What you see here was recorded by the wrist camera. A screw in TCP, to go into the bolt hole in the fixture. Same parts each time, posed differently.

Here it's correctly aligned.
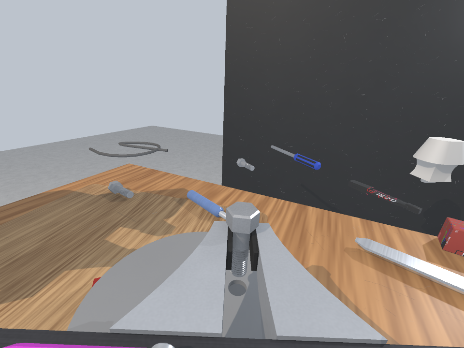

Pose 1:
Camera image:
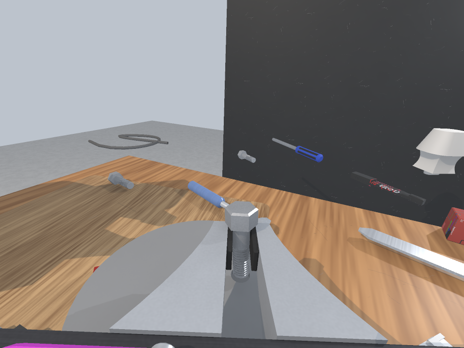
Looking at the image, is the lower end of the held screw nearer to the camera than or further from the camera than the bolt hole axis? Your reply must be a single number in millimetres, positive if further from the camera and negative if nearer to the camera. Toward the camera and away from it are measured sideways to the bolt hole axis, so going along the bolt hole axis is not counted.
-2.0
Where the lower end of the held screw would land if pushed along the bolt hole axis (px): (240, 277)

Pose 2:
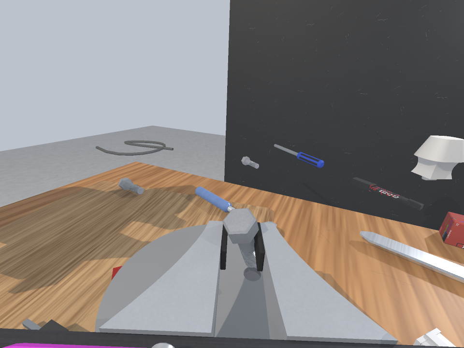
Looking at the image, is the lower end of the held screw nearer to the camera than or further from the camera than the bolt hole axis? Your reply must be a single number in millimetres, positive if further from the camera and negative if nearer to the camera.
-1.2
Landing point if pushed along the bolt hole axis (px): (250, 275)

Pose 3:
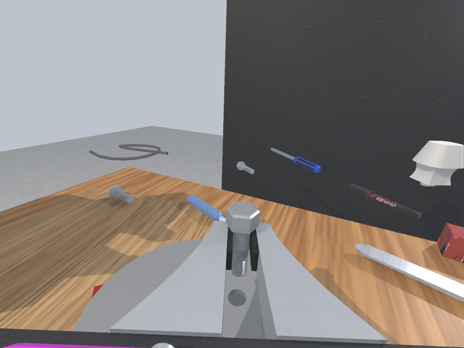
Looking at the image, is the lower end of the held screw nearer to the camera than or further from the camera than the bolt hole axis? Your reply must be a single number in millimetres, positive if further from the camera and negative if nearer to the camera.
+1.5
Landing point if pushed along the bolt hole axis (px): (236, 294)

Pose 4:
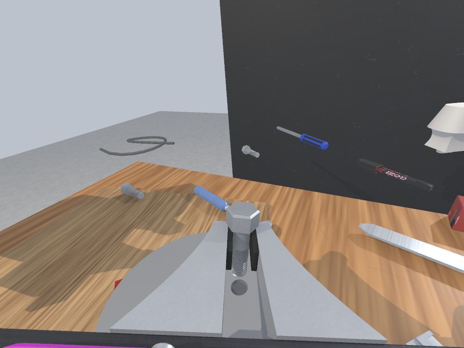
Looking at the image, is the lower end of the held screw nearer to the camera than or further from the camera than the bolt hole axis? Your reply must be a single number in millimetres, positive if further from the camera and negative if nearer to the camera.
-5.0
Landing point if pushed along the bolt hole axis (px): (240, 295)

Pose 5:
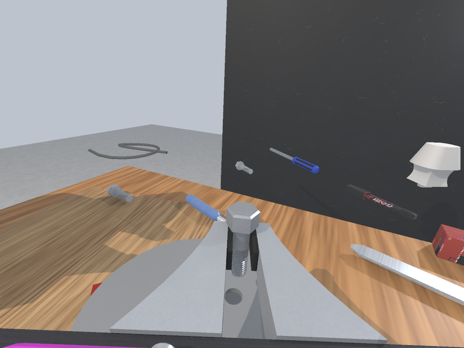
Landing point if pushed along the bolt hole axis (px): (236, 296)
